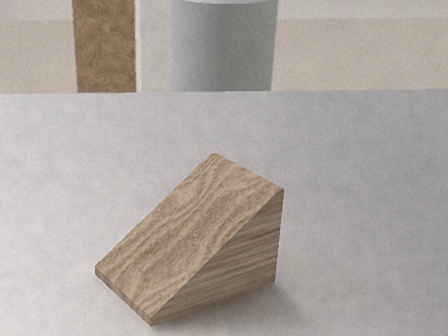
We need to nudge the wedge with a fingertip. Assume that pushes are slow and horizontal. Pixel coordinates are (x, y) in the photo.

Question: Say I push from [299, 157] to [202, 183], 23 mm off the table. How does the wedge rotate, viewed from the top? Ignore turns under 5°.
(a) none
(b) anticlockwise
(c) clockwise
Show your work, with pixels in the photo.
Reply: In the photo, it goes mostly left.
The center of mass is at [201, 242]. Projected to the push's height, it's at [203, 208].
The push's line passes above the center of mass.
Pushing left, above the center of mass, turns it counterclockwise.
Answer: b
